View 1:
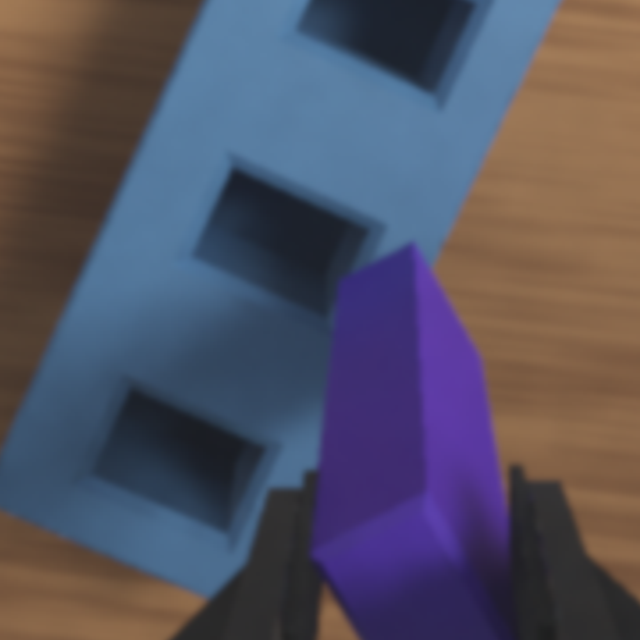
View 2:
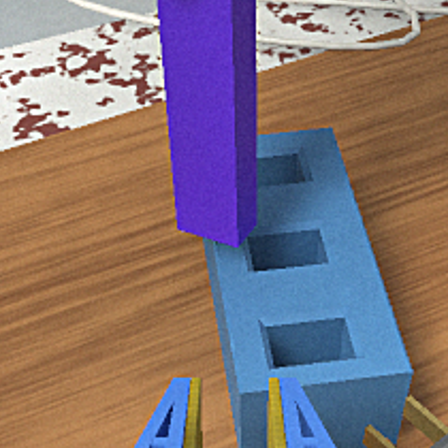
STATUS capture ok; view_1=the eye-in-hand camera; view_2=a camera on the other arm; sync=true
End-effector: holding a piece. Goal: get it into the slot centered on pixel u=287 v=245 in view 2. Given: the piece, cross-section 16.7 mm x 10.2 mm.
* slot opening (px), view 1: (280, 245)
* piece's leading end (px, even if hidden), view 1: (410, 316)
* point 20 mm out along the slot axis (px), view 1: (277, 273)
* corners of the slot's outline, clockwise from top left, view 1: (231, 167), (371, 231), (328, 321), (189, 258)
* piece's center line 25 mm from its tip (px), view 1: (412, 382)
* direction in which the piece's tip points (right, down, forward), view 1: [0.02, -0.22, 0.98]
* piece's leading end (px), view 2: (217, 229)
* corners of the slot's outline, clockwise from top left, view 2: (246, 232), (319, 224), (329, 258), (253, 267)
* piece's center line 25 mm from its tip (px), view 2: (213, 137)
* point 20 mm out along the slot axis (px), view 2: (289, 181)
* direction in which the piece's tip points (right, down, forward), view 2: [0.02, 0.65, 0.76]
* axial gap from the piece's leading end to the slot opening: 8 mm
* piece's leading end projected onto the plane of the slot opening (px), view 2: (218, 252)
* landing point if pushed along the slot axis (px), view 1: (406, 304)

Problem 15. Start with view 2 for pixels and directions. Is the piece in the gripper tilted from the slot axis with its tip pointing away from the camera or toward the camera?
toward

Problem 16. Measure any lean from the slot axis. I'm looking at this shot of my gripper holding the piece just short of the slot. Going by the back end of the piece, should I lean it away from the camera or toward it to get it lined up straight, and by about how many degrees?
Toward the camera, 5°

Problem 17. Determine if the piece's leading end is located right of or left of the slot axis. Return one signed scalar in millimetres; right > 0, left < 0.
-17

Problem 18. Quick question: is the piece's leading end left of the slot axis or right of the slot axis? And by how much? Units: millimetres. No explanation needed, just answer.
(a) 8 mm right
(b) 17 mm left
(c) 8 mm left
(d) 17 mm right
b

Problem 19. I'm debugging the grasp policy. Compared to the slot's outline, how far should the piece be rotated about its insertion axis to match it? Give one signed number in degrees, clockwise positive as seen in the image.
-36°

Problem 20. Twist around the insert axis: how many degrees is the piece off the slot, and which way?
36°, clockwise

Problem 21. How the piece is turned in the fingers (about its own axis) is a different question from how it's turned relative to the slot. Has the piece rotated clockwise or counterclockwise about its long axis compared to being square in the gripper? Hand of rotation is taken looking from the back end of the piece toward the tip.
counterclockwise

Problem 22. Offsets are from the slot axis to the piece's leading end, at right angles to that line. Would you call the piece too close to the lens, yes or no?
Yes

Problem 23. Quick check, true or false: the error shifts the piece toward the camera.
True

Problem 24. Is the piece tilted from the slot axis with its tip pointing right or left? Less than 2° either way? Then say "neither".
neither

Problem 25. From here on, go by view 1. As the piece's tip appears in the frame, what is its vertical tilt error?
Tip tilted up

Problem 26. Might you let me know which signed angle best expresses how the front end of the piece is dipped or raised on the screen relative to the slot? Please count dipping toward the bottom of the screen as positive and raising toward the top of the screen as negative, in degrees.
-4°
